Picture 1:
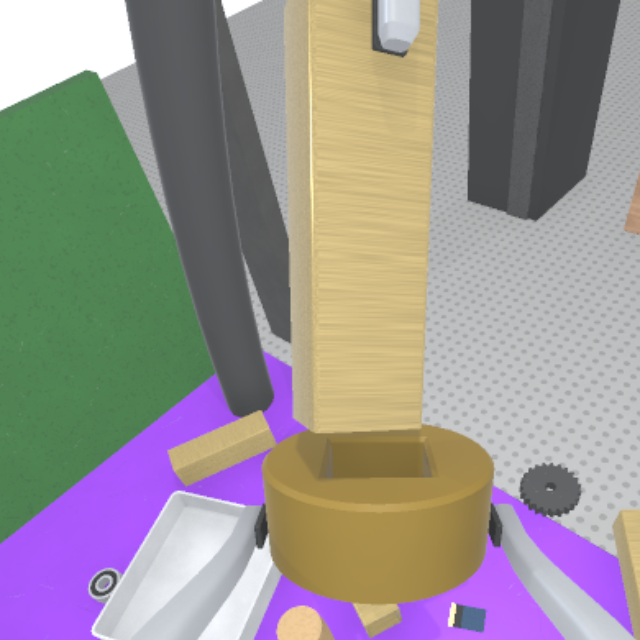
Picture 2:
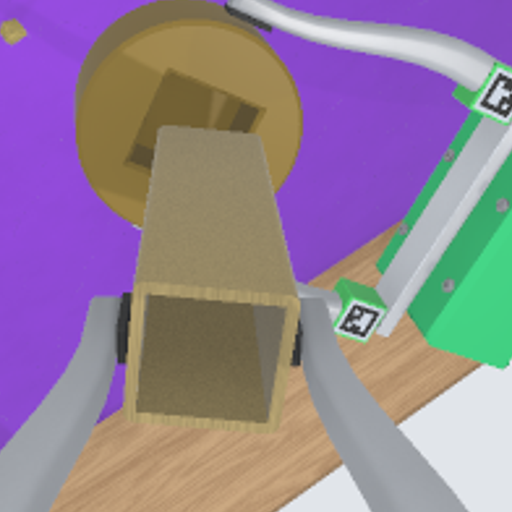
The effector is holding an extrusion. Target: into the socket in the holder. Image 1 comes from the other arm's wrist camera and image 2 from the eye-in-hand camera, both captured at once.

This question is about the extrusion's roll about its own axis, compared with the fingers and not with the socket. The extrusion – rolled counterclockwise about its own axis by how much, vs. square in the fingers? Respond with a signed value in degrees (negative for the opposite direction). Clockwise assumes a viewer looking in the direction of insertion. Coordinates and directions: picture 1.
-6

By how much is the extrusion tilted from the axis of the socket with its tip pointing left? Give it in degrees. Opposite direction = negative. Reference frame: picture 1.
+1

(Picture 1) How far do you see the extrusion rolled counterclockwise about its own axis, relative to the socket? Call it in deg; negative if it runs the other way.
+19

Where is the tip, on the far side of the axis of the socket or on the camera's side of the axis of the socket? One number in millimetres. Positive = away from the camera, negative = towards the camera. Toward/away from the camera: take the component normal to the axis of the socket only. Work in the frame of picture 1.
-5

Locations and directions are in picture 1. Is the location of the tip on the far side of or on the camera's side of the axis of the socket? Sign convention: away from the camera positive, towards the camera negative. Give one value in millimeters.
-5

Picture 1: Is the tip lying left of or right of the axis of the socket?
Left

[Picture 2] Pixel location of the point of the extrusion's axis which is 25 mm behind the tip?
[205, 209]

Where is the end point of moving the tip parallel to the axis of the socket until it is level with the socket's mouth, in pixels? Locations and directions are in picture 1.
[354, 461]

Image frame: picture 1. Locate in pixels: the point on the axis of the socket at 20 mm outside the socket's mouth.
[378, 390]

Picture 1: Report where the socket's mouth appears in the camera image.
[378, 455]

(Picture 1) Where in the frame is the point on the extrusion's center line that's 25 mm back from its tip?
[354, 331]

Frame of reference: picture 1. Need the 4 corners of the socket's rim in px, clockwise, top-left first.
[331, 438], [423, 438], [433, 475], [324, 476]

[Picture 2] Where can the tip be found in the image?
[205, 178]

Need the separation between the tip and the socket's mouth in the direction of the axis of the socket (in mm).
12

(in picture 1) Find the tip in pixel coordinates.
[354, 422]

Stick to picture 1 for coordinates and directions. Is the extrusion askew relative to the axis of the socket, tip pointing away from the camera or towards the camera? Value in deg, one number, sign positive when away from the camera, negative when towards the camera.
-9

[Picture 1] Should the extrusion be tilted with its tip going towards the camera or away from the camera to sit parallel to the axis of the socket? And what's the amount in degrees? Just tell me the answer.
9 degrees away

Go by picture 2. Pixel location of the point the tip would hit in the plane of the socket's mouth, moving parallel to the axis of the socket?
[199, 162]

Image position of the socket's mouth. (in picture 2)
[194, 137]
